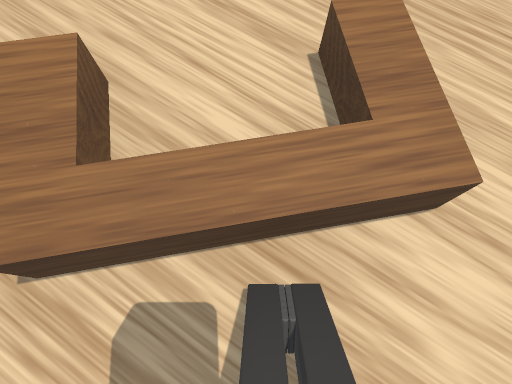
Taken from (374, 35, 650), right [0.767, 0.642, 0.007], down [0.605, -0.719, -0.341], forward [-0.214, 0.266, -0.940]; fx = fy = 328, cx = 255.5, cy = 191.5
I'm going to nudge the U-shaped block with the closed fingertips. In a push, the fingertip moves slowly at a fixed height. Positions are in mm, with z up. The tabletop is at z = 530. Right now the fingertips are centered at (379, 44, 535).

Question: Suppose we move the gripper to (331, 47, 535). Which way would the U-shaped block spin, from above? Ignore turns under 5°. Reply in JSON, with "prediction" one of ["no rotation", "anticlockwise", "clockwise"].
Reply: {"prediction": "clockwise"}

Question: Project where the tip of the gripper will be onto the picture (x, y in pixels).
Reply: (185, 203)
